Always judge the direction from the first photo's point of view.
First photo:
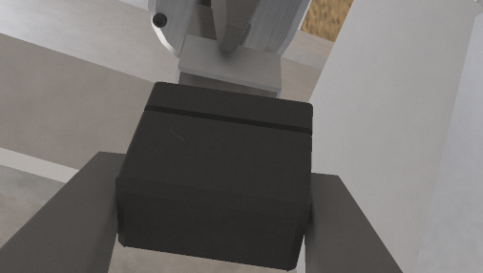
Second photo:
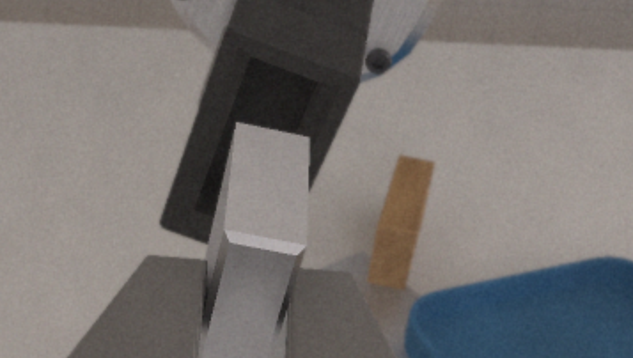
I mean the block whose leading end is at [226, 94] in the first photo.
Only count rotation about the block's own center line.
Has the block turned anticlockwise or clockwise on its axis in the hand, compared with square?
Anticlockwise

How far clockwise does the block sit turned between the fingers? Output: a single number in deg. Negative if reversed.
-7.8
